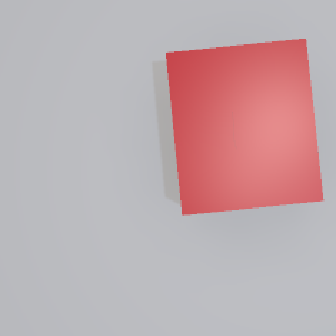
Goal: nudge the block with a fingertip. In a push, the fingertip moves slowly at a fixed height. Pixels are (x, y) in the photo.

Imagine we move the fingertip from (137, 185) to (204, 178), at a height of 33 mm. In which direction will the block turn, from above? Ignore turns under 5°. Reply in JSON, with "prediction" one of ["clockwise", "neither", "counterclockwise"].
{"prediction": "counterclockwise"}
